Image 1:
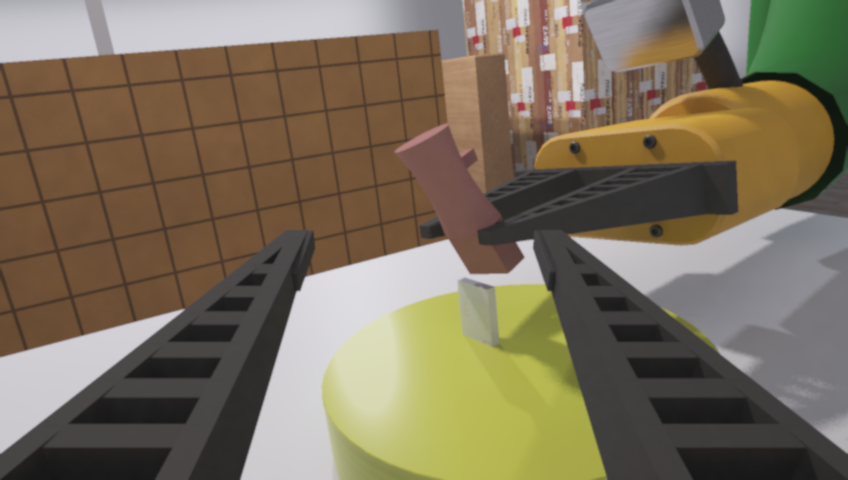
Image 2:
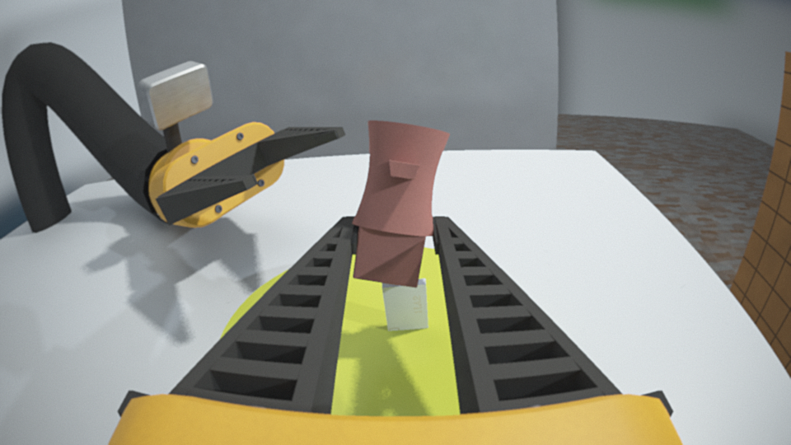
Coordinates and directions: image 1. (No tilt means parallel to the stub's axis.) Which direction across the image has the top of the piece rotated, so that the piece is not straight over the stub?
Left
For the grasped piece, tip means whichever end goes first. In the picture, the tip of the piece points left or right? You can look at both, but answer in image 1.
right
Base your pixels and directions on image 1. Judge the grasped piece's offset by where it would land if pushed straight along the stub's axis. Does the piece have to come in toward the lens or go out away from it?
out
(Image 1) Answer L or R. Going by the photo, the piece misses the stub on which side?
R
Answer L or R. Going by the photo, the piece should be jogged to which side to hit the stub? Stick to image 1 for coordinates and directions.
L
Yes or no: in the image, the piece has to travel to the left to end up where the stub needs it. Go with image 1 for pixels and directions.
Yes
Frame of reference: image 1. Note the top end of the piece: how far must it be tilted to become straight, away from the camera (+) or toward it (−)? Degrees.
3.1°
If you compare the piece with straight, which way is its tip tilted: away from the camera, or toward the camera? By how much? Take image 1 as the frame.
Away from the camera, 3.1 degrees
